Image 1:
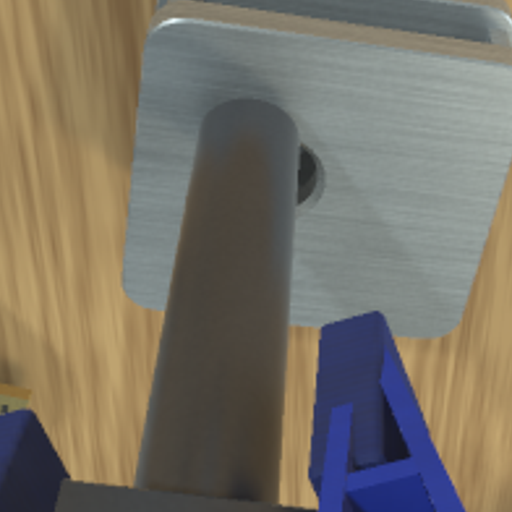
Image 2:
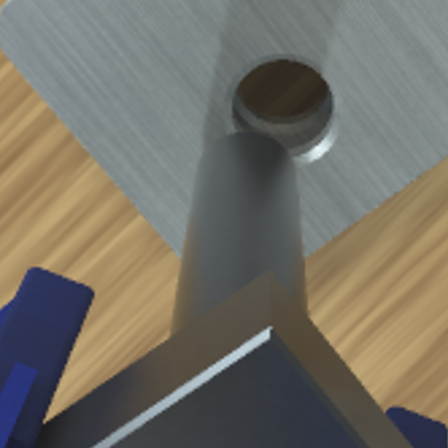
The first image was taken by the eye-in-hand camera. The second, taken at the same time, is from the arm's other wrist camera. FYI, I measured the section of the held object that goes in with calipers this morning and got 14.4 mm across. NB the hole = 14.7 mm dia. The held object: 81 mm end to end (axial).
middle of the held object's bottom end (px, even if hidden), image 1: [249, 133]
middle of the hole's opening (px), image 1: [268, 179]
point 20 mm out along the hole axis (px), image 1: [262, 272]
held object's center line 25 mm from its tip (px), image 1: [235, 251]
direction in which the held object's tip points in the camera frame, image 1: [-0.02, -0.56, 0.83]
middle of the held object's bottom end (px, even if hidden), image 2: [246, 176]
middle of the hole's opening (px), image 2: [283, 111]
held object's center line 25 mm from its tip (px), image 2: [243, 247]
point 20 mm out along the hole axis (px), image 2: [283, 157]
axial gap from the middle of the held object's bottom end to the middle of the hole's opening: 0.2 cm
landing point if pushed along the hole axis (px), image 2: [246, 171]
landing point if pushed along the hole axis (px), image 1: [250, 124]
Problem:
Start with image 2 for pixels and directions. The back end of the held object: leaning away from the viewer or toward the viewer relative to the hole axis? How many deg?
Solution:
1° away
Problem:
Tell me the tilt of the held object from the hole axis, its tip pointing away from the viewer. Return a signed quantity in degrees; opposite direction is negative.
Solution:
-1
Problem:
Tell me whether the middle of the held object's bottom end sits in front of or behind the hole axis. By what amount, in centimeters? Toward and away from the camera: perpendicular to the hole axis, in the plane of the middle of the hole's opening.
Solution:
0.9 cm behind
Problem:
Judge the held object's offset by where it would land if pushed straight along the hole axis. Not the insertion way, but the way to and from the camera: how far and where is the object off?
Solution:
9 mm too far from the camera
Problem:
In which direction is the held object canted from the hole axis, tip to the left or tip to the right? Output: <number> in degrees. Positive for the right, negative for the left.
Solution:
-1
